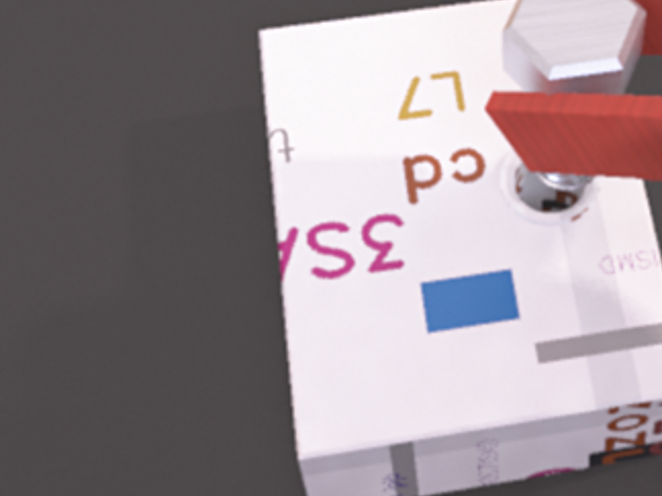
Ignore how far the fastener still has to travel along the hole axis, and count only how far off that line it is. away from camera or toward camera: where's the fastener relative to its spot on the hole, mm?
toward camera, 1.2 mm

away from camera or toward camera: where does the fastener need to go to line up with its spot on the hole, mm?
away from camera, 1.2 mm

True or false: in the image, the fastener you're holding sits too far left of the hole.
False

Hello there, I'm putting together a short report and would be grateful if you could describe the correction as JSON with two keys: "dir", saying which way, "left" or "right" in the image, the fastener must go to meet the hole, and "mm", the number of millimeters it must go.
{"dir": "left", "mm": 3.6}
